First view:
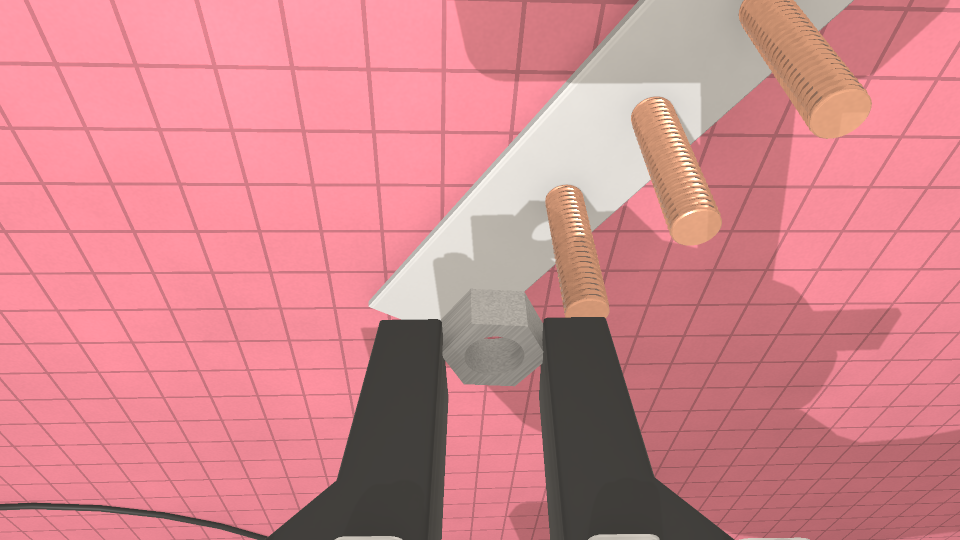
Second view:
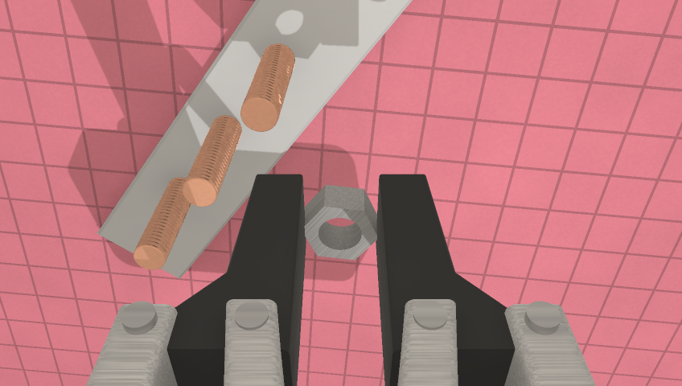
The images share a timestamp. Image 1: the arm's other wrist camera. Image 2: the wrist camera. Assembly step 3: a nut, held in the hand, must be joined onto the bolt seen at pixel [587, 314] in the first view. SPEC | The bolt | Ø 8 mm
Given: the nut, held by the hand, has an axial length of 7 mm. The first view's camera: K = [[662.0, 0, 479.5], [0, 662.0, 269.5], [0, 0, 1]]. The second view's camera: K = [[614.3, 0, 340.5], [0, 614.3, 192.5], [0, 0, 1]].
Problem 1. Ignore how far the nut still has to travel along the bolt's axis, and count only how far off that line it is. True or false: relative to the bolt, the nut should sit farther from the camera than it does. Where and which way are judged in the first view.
True
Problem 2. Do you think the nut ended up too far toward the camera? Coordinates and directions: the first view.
Yes
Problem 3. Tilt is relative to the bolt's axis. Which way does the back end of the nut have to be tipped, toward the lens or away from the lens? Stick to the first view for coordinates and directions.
Away from the lens
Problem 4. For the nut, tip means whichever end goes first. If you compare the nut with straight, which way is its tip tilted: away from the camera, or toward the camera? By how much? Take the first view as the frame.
Away from the camera, 4.7 degrees
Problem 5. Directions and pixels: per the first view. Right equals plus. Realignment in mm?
14.9 mm
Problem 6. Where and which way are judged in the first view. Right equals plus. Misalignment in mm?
-14.9 mm
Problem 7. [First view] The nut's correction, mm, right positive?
14.9 mm
